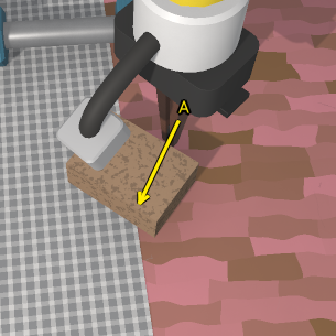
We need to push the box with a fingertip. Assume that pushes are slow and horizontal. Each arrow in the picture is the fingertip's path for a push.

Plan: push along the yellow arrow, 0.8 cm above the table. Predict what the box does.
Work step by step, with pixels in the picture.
The push goes from (178, 121) to (139, 202).
In the picture, it goes mostly down.
The center of mass is at (132, 172). Projected to the push's height, it's at (131, 177).
The push's line passes right of the center of mass.
Pushing down, right of the center of mass, turns it clockwise.
Answer: It slides, and turns clockwise by about 40° (seen from above).
